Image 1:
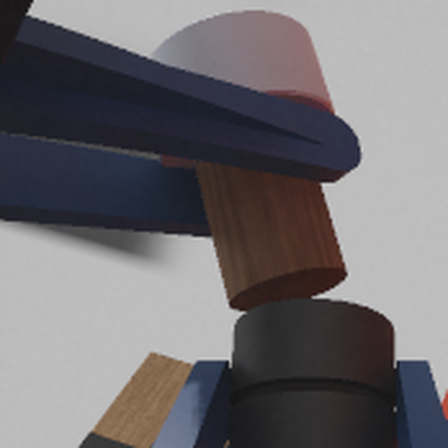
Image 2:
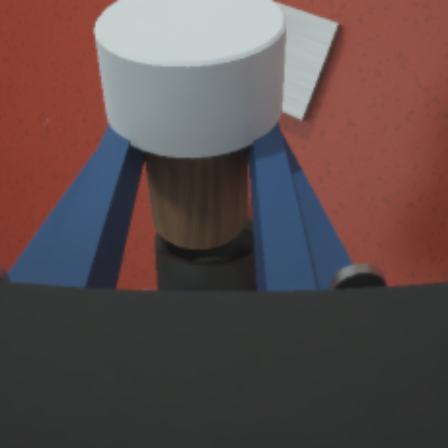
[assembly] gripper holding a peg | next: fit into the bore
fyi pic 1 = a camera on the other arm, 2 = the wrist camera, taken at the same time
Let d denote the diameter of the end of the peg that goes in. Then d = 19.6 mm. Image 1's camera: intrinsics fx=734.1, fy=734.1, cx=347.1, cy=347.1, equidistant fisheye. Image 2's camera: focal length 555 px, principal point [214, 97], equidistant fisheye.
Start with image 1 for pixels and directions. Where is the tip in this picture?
[288, 290]
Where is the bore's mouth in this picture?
[314, 332]
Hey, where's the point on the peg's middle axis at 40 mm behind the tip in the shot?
[232, 80]
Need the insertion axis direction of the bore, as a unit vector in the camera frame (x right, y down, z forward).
[0.00, 0.93, -0.37]
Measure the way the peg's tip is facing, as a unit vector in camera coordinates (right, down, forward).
[0.27, 0.95, -0.16]
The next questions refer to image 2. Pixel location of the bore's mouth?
[212, 237]
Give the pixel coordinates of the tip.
[200, 214]
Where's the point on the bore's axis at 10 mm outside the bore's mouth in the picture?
[211, 194]
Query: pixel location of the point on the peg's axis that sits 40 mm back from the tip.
[191, 39]
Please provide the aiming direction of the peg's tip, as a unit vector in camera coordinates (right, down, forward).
[0.02, 0.84, 0.54]
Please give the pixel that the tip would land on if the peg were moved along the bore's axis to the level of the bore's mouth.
[200, 244]
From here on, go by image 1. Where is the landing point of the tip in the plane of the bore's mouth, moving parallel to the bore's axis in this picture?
[287, 332]
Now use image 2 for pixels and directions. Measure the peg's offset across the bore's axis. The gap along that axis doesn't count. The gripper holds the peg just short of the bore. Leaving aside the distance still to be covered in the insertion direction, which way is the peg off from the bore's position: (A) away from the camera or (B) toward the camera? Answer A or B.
B
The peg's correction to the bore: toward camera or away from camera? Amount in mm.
Away from camera, 3.5 mm.
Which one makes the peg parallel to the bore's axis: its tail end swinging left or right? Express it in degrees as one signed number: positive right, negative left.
1.1
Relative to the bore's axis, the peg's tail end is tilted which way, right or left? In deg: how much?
Left, 1.1 deg
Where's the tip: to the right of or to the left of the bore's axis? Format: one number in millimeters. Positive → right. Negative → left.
-2.5
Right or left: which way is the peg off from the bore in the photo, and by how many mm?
Left, 2.5 mm
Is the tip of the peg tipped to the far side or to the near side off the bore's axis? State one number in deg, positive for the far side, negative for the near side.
19.9
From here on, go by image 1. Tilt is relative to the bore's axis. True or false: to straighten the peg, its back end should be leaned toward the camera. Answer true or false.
false
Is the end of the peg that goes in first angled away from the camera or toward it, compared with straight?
away
